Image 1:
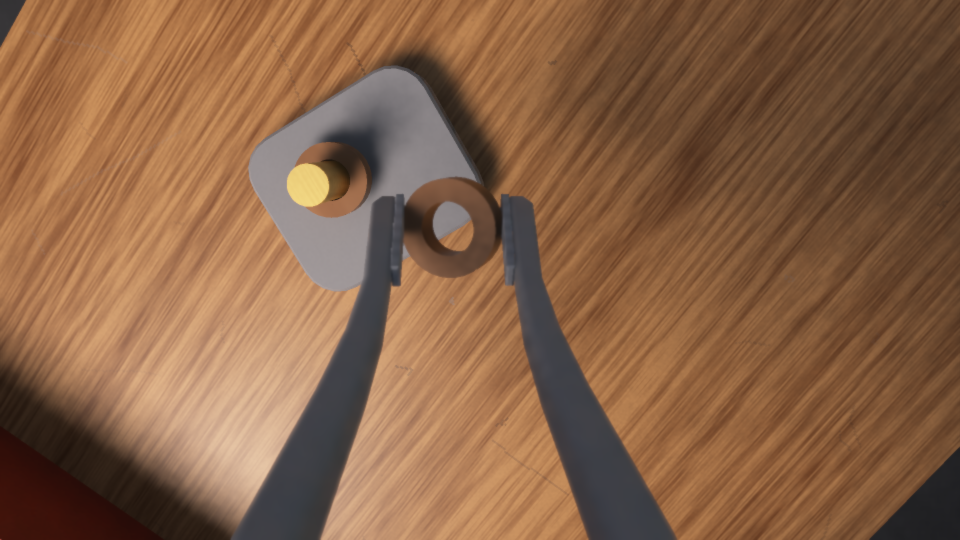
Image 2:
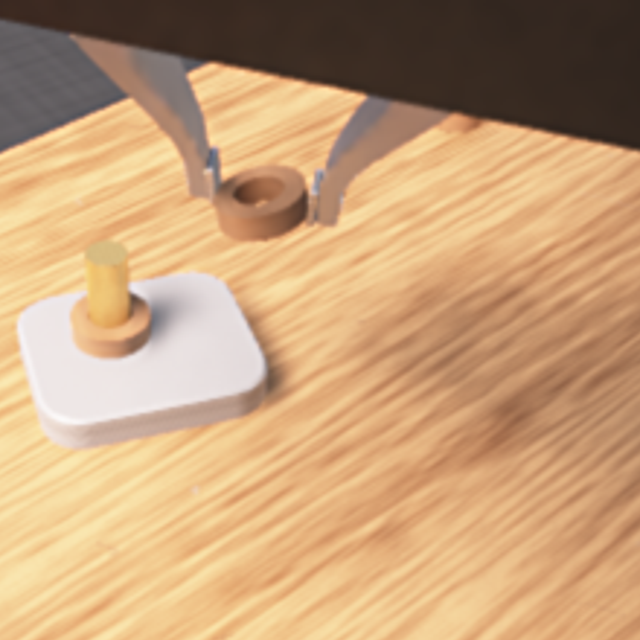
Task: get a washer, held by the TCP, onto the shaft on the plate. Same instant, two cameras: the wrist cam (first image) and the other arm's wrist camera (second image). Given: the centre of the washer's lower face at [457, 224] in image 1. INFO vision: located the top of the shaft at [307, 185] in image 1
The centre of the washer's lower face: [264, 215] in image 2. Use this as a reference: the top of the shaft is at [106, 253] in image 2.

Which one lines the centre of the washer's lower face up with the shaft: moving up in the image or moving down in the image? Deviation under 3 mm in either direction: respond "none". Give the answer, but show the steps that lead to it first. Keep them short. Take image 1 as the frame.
Leading end at [457, 224], shaft at [307, 185]
Gap along the axis ≈ 16.9 mm
Pushed straight on, it lands at [466, 213]
Its miss has a component of 27.4 px down in the image
Scale that way ≈ 5.31 px/mm
Offset = 27.4 / 5.31 = 5.2 mm
So: Up
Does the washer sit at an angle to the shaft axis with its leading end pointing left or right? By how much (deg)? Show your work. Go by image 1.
Leading end at [457, 224]
10 mm back along its center line: [436, 233]
If it were straight, that would be at [450, 233]
The difference has a component of 14.7 px left
At about 6.61 px/mm, that's 14.7 / 6.61 = 2.2 mm
Its rear end leans asin(2.2 / 10) = 13° that way, so its leading end points right
So: 13° right
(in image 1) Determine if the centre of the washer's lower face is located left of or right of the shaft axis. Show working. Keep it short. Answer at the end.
Leading end at [457, 224], shaft at [307, 185]
Gap along the axis ≈ 16.9 mm
Pushed straight on, it lands at [466, 213]
Its miss has a component of 158.4 px right
Scale that way ≈ 5.25 px/mm
Offset = 158.4 / 5.25 = 30.2 mm
So: Right
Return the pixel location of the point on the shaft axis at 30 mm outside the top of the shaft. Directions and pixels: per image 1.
[244, 199]
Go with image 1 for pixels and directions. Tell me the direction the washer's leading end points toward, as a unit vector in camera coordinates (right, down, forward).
[0.29, -0.18, 0.94]
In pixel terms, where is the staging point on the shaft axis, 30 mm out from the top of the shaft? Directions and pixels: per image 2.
[98, 112]
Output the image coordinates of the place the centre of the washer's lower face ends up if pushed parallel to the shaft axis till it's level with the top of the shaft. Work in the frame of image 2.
[260, 293]
